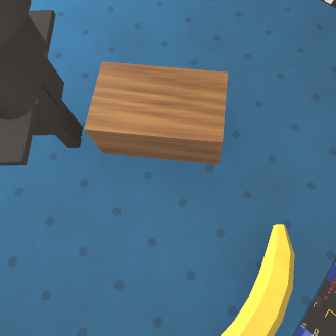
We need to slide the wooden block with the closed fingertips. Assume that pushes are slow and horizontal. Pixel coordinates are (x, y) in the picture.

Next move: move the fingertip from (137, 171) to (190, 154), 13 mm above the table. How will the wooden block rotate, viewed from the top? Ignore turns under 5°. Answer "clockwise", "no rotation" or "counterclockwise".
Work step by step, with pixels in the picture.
In the picture, it goes mostly right.
The center of mass is at (162, 115). Projected to the push's height, it's at (163, 122).
The push's line passes below the center of mass.
Pushing right, below the center of mass, turns it counterclockwise.
Answer: counterclockwise
